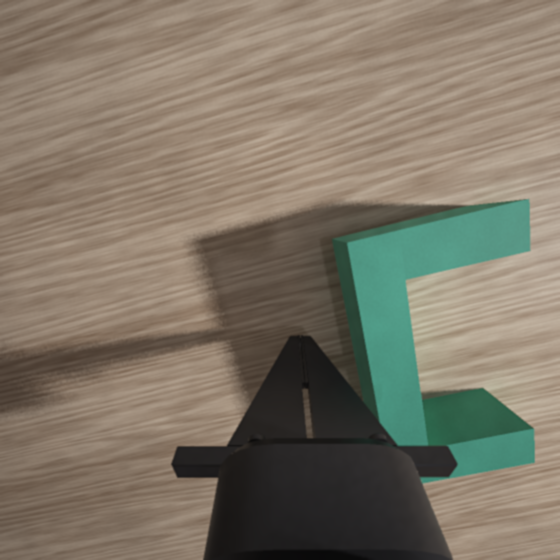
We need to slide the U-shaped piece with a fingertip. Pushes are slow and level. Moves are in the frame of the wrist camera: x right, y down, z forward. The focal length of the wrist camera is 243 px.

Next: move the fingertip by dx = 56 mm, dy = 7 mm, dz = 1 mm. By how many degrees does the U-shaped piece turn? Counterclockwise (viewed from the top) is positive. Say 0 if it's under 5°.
0
